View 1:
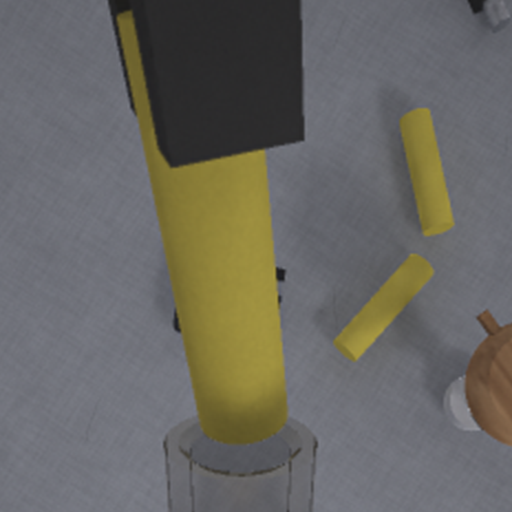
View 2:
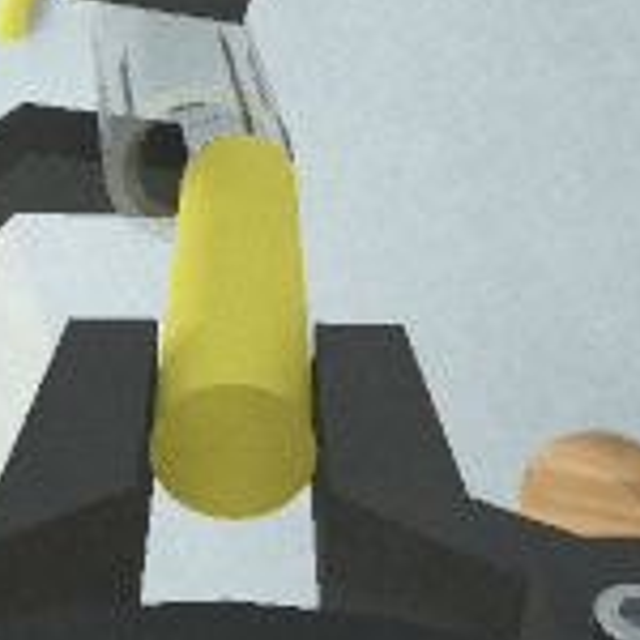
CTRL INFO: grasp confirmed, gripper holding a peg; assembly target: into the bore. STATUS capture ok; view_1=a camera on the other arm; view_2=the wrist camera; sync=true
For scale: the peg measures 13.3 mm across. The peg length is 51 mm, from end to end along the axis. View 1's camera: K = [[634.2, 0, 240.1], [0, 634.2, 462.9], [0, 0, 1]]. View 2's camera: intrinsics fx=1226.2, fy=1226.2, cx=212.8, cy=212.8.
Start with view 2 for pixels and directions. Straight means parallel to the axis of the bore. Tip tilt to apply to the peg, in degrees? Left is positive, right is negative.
+7.1°
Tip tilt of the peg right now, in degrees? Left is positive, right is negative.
-7.1°
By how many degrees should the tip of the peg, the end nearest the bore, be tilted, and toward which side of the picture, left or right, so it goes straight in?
7.1° to the left
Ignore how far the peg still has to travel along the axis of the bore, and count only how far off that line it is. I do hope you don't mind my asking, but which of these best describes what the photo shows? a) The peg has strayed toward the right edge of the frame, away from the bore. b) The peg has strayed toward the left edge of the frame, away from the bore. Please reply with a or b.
a
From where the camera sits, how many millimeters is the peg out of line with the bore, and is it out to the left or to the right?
4 mm, to the right
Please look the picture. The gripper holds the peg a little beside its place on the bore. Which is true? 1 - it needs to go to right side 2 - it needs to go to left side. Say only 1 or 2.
2
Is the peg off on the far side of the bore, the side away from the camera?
Yes
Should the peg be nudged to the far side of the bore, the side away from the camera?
No
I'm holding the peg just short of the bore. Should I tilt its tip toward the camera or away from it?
Toward the camera.
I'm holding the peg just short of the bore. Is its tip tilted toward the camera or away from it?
Away from the camera.
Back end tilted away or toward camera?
toward
